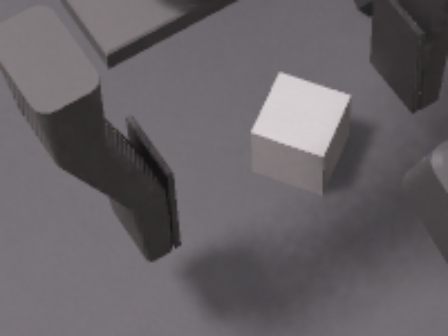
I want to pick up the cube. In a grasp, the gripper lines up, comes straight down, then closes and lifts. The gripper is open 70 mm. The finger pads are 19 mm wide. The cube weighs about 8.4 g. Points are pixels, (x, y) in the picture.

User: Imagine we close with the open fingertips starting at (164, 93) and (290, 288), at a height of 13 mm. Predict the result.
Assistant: The fingers miss it, and close on air.
